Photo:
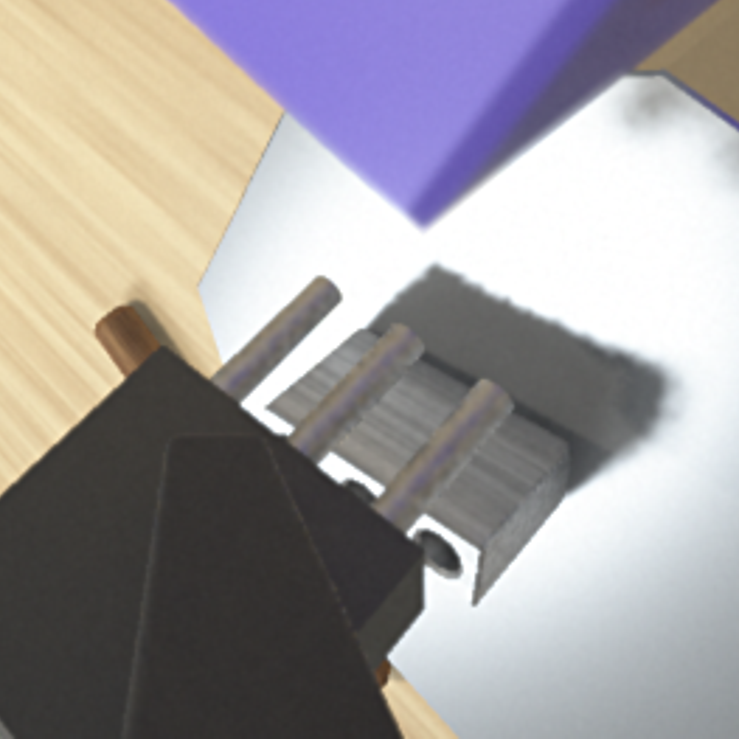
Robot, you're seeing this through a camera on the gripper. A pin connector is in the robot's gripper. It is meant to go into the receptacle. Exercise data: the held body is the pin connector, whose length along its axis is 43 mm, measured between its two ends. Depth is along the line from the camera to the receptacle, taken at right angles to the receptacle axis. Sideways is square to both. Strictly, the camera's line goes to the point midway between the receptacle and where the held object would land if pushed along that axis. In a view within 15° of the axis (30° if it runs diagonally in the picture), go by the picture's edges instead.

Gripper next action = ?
Swing the pin connector's rear end 3.7 degrees toward the top of the picture and 13.9 degrees to the near side, pivoting on its tip. Turn it 4.1 degrees counterclockwise, as seen from its rear end. Move the pin connector 7.0 mm toward the bottom of the picture and 22.1 mm to the far side. Then guide it straight in.
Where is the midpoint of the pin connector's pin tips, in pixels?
[408, 338]
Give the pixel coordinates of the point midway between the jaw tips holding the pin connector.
[207, 522]
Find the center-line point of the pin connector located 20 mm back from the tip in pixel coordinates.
[244, 513]
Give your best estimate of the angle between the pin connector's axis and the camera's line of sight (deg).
63.1 degrees
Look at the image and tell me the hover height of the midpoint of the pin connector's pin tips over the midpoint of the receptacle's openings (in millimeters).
0.8 mm
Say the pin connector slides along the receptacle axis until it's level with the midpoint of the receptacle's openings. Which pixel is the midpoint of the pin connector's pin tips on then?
[413, 334]
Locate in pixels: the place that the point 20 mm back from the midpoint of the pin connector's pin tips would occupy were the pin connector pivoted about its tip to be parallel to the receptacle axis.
[249, 479]
